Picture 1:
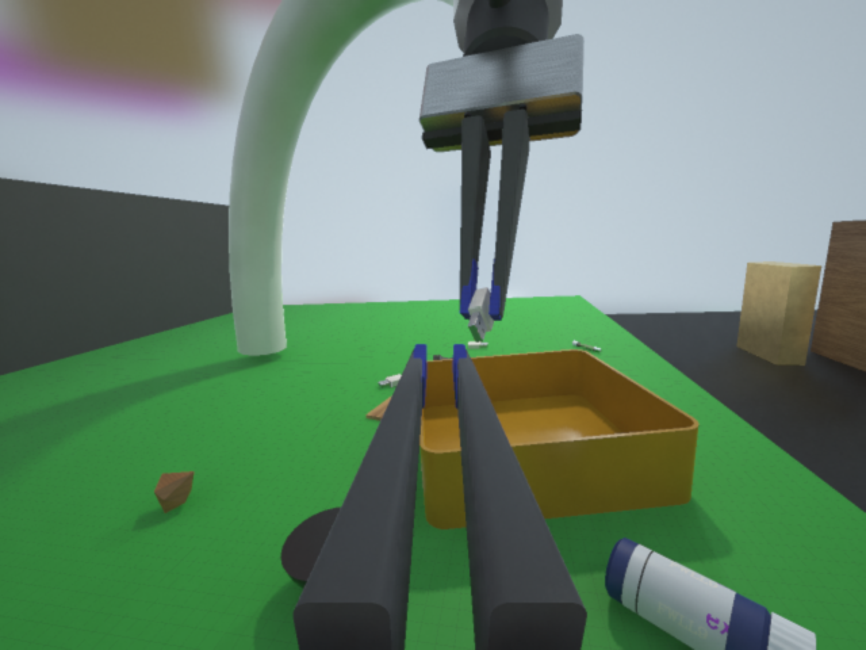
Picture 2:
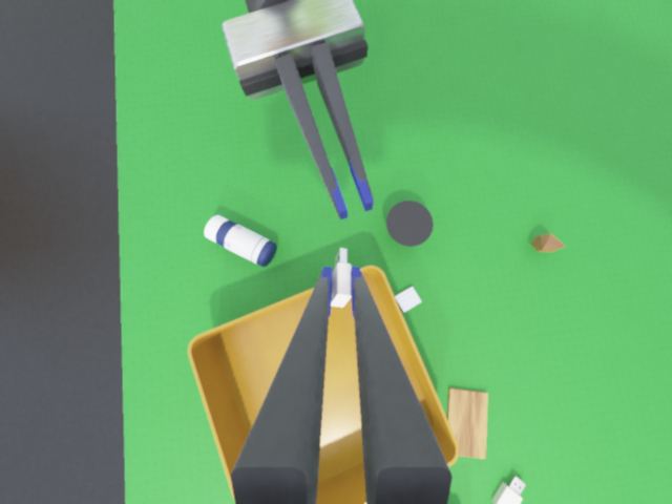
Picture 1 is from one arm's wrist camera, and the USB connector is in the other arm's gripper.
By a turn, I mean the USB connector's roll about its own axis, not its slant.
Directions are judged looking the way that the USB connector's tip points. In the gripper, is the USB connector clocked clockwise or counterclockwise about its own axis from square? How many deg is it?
16 degrees clockwise
